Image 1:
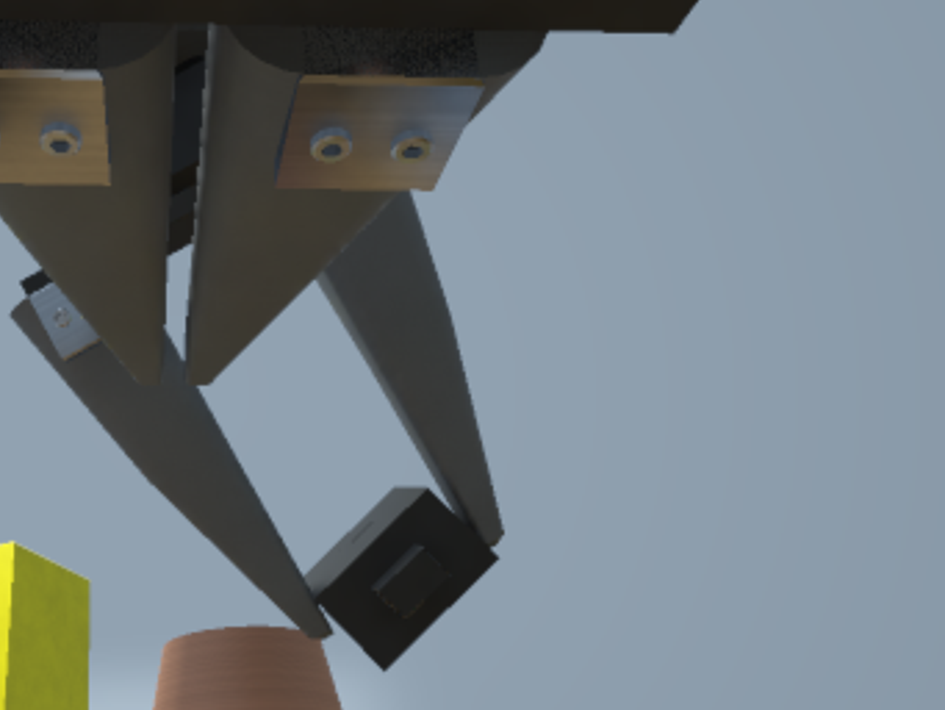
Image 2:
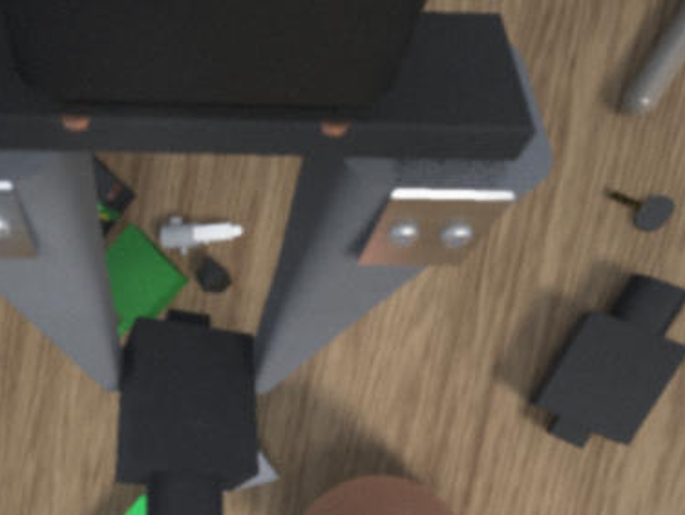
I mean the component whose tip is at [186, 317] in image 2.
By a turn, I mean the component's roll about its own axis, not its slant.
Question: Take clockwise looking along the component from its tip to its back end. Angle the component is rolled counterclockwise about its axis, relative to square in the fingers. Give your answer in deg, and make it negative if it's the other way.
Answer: 15.4
